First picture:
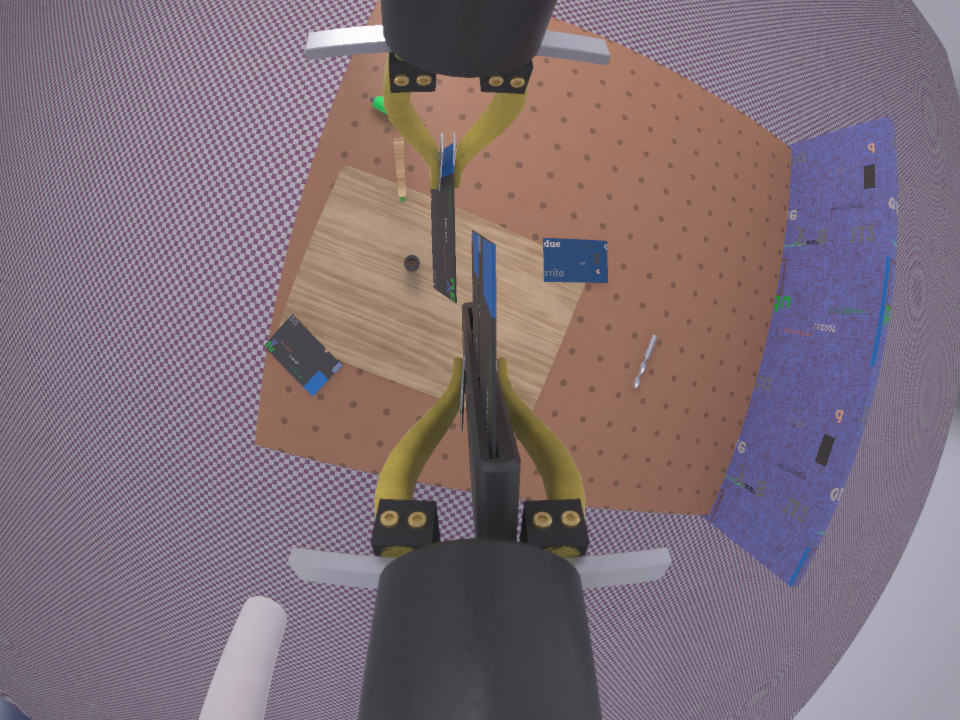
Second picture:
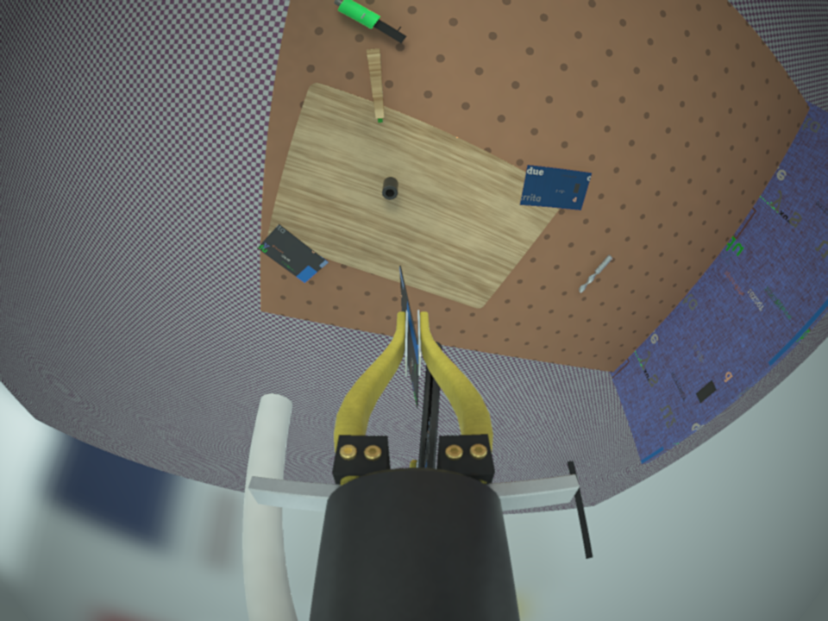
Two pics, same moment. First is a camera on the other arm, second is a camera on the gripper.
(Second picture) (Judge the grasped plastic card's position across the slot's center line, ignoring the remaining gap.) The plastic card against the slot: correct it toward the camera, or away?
toward the camera

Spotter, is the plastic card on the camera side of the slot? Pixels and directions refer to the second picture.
No

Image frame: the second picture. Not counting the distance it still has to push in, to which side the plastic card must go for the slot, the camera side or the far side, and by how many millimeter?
To the camera side, 12 mm.

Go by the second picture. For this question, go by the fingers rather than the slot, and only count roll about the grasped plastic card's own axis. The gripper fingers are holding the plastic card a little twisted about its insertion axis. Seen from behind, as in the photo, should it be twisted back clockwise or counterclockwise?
Clockwise

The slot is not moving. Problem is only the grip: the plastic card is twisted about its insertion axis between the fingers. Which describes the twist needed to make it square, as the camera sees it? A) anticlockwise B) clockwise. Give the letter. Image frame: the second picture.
B

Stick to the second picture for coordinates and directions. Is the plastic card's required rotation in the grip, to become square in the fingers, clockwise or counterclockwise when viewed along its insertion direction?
Clockwise

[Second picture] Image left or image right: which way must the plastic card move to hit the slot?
Image right

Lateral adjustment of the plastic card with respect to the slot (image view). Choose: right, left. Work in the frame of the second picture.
Right

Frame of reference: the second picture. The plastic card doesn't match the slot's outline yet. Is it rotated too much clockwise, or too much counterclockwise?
It's rotated too much counterclockwise.

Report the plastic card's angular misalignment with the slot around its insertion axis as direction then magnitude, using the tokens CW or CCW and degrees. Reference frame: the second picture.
CCW 15

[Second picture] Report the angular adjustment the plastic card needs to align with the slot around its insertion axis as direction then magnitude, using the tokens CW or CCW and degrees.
CW 15
